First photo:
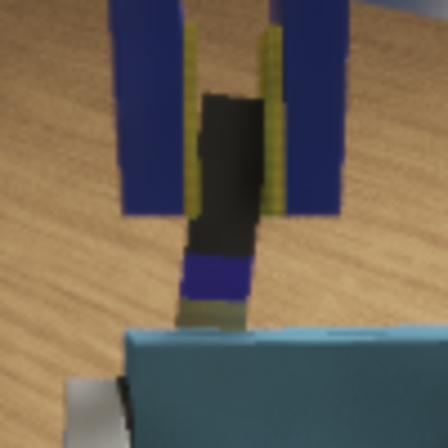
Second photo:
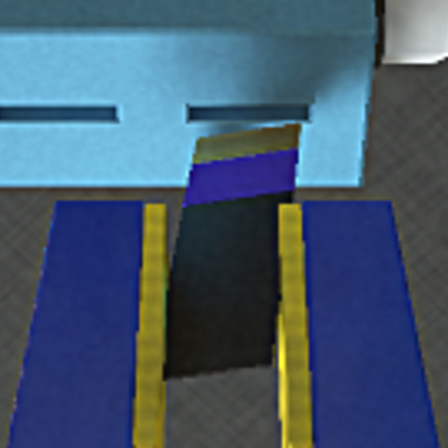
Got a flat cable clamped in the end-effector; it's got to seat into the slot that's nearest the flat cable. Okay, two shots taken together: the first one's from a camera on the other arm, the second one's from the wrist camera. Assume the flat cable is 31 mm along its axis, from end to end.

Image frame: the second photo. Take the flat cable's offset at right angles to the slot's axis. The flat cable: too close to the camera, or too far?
Too far
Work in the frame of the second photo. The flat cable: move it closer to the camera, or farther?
Closer
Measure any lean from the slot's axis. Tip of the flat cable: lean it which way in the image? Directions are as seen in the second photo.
Left
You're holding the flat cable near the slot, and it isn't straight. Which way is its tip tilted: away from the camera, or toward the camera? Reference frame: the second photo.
away
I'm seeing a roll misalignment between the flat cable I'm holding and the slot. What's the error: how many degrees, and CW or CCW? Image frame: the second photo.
16° CCW
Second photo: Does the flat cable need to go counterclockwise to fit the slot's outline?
No
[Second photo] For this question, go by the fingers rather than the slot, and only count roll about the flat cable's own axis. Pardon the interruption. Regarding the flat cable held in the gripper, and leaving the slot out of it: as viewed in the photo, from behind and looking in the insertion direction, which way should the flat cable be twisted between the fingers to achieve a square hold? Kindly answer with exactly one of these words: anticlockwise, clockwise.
clockwise
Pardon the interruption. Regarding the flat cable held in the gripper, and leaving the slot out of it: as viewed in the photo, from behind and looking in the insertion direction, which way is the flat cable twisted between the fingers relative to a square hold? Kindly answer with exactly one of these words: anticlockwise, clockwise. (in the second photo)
anticlockwise
